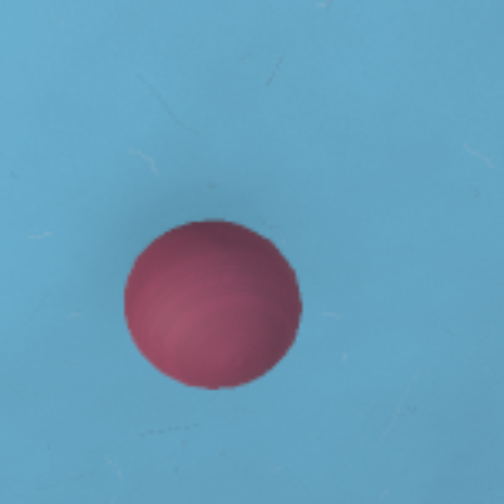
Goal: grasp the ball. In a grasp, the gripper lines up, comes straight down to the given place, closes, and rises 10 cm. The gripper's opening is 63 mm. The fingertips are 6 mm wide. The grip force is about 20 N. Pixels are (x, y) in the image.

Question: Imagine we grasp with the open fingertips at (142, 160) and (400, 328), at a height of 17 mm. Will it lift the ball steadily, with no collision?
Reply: No
